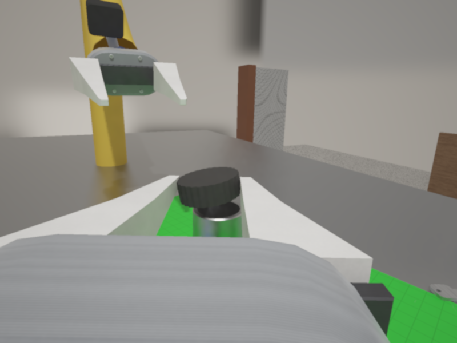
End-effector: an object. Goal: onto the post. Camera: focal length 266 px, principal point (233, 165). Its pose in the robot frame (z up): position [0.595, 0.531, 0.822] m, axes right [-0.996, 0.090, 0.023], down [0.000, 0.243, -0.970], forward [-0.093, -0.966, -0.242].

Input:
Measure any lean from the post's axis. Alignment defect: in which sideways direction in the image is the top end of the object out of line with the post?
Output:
Left
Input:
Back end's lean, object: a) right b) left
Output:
b
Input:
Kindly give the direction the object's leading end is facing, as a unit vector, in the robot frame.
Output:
[-0.16, 0.00, -0.99]
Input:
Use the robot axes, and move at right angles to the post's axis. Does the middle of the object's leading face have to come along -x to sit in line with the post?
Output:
Yes
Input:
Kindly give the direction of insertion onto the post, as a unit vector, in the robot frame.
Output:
[0.00, 0.00, -1.00]
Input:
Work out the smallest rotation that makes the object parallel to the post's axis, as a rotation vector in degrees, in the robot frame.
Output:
[0, -9, 0]
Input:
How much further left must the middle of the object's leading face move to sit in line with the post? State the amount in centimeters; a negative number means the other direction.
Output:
-0.5
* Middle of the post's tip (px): (218, 208)
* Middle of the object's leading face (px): (210, 195)
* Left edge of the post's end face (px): (193, 208)
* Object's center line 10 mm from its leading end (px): (208, 181)
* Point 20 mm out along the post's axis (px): (219, 180)
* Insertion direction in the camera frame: [-0.02, 0.97, 0.24]
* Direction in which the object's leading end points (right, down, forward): [0.13, 0.96, 0.25]
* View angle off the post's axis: 67°
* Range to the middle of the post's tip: 18.6 cm
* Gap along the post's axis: 0.9 cm
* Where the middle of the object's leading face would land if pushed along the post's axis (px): (210, 207)
